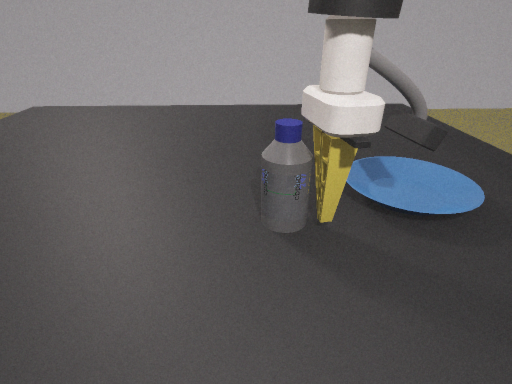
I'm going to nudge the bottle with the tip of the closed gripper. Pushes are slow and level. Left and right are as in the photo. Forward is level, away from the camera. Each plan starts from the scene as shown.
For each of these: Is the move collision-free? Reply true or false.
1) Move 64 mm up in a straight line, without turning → true
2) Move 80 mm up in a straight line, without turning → true
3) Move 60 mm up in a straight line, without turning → true
